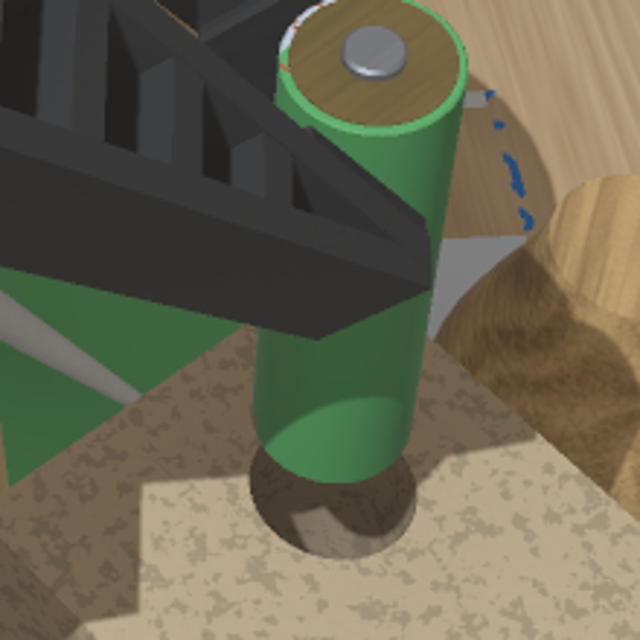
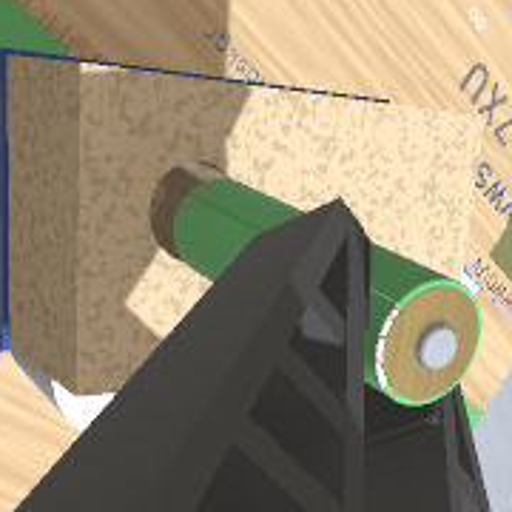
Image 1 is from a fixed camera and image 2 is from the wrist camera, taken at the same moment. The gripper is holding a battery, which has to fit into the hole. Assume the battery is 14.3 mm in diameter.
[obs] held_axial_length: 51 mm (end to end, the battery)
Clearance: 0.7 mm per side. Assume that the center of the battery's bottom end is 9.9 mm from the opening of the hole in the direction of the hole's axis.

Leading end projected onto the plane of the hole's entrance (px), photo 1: x=315, y=477
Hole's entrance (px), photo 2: x=197, y=213
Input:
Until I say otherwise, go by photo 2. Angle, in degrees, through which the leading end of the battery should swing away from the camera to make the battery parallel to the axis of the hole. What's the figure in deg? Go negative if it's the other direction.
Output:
-1
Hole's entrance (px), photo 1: x=333, y=486
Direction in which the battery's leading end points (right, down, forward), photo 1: [0.06, 0.63, 0.77]
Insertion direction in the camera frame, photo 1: [-0.02, 0.65, 0.76]
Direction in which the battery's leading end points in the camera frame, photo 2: [-0.59, -0.38, 0.71]
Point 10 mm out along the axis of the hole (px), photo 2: x=229, y=223
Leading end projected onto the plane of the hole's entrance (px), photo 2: x=186, y=216
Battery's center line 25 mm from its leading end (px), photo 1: x=350, y=253
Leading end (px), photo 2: x=218, y=227
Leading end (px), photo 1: x=331, y=417
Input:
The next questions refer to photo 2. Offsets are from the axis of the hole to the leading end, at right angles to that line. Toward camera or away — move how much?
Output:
2 mm away from the camera.
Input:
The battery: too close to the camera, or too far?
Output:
Too close
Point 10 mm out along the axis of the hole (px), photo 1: x=349, y=426
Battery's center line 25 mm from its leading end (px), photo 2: x=309, y=276
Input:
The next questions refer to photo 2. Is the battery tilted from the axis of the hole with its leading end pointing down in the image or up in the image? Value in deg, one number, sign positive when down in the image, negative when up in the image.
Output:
-5
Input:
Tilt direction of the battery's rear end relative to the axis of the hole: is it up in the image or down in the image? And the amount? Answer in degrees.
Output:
5° down
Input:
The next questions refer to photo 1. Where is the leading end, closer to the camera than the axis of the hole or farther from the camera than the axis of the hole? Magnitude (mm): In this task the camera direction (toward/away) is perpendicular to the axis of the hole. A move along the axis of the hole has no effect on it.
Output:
0 mm
